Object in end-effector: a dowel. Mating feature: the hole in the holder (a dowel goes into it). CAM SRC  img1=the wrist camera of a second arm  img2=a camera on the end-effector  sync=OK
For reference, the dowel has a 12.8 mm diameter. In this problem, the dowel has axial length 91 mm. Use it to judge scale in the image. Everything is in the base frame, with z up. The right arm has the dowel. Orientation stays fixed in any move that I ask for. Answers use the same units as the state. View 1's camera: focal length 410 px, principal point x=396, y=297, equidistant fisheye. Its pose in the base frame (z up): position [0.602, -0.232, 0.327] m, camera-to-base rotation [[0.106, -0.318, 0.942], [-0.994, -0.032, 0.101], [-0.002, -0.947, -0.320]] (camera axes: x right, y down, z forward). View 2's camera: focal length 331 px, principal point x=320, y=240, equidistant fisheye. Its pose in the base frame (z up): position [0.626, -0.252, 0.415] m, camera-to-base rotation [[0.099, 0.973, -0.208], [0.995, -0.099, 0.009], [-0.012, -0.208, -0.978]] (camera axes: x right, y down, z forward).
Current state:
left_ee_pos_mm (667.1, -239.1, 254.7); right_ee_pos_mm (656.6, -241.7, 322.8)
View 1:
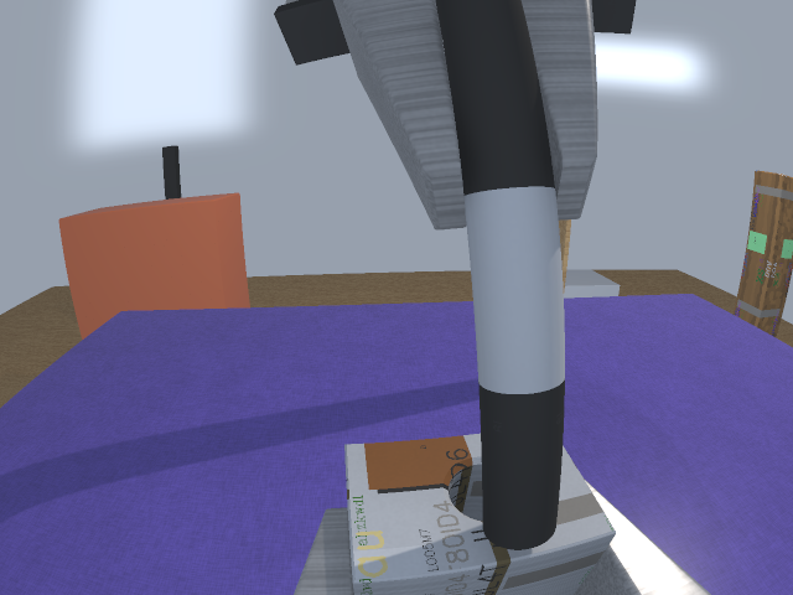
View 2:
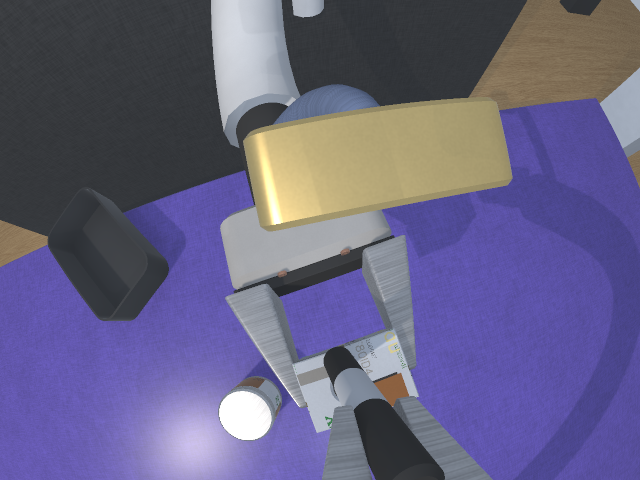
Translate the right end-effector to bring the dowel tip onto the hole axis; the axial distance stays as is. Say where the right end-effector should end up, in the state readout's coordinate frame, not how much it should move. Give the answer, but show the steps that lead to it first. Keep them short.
Now at (656.6, -241.7, 322.8)
Move by (12.8, 4.5, 1.2)
x: 656.6 + 12.8 = 669.4
y: -241.7 + 4.5 = -237.2
z: 322.8 + 1.2 = 324.0
So: (669.4, -237.2, 324.0)
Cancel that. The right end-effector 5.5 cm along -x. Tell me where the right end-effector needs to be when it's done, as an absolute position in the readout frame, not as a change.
(601.6, -241.7, 322.8)
